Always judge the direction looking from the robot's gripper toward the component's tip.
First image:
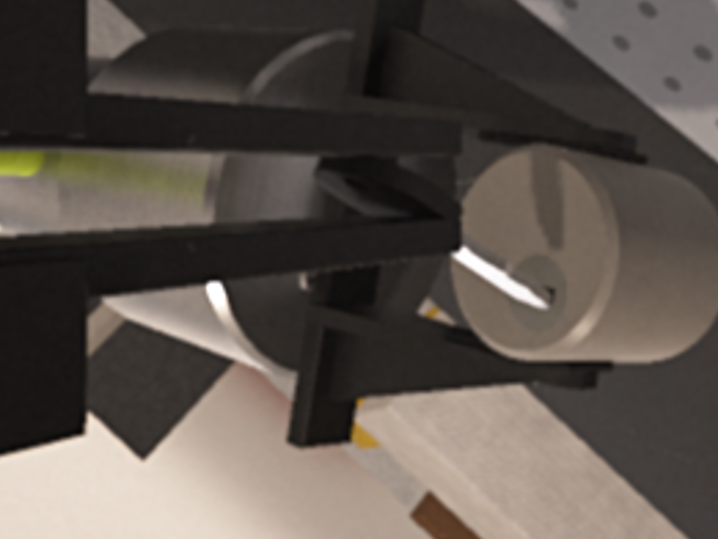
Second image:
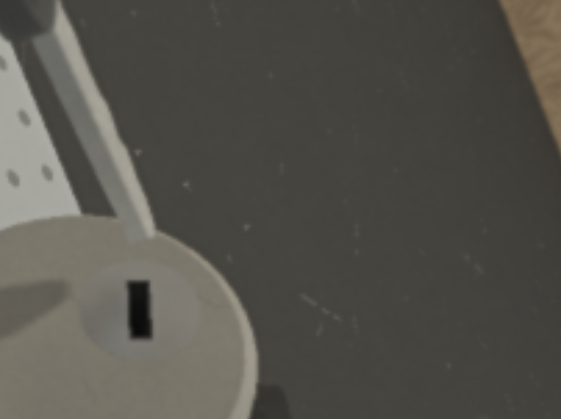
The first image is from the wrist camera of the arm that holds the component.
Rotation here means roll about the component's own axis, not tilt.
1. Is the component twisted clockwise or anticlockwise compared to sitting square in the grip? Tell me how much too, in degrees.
4.6° clockwise
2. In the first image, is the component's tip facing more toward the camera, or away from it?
Away
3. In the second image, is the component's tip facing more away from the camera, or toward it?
Away
